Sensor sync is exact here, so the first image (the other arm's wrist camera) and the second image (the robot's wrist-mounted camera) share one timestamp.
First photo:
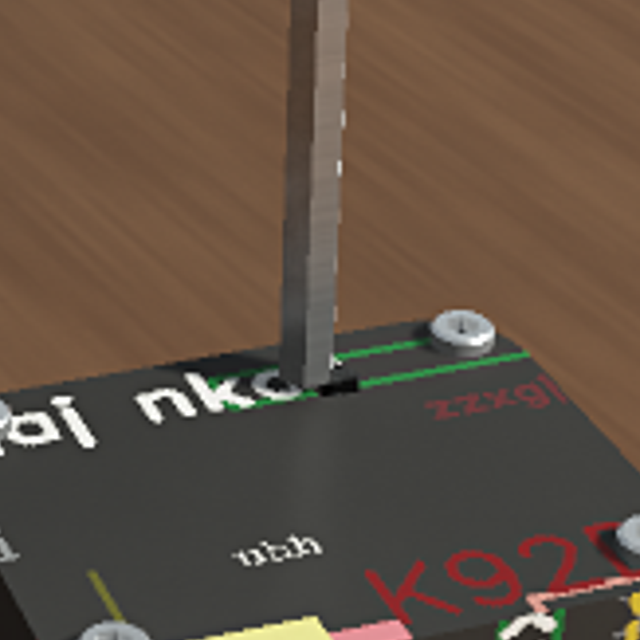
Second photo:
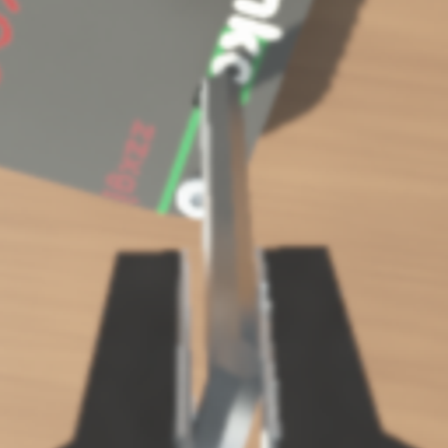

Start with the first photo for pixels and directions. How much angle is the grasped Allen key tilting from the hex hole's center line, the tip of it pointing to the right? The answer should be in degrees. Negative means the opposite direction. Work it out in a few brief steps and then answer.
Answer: Tip at x=305, y=376
30 mm back along its center line: x=315, y=109
If it were straight, that would be at x=320, y=114
The difference has a component of 5.6 px to the left
At about 10.32 px/mm, that's 5.6 / 10.32 = 0.5 mm
Its back end leans asin(0.5 / 30) = 1° that way, so its tip points to the right
Answer: 1

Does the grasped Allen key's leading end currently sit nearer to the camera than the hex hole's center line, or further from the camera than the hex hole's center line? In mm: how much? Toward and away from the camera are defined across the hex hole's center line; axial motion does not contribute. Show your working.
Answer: The first photo: tip at x=305, y=376, hex hole at x=330, y=379
The second photo: tip at x=221, y=87, hex hole at x=215, y=100
Let g be the gap along the axis, d the offset away from the first photo's camera, and s the offset to the right in the first photo
s ≈ -2.5 mm
In the first photo it looks 0.1 mm out along the axis: 0.85 g + 0.53 d = 0.1
In the second photo it looks 0.8 mm across the axis (right is positive): 0.76 d - 0.65 s = 0.8
Solving: g = 0.8 mm, d = -1.1 mm
Answer: Nearer, 1.1 mm

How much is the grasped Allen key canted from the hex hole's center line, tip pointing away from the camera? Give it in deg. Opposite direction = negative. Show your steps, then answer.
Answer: If it were straight, the grasped Allen key would be seen about 58° from end-on
It's seen about 60° from end-on
Its back end leans 60 - 58 = 2° further from the camera, so its tip points nearer to the camera
Answer: -2
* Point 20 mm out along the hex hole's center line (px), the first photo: x=341, y=208
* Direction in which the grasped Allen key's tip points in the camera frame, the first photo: [0.02, 0.89, 0.45]
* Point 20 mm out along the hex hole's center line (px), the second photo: x=212, y=173
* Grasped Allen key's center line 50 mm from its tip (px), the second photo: x=231, y=306
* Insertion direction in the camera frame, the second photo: [0.03, -0.37, 0.93]
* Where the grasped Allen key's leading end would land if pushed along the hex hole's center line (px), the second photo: x=221, y=84
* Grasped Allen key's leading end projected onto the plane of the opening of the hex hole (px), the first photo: x=305, y=383
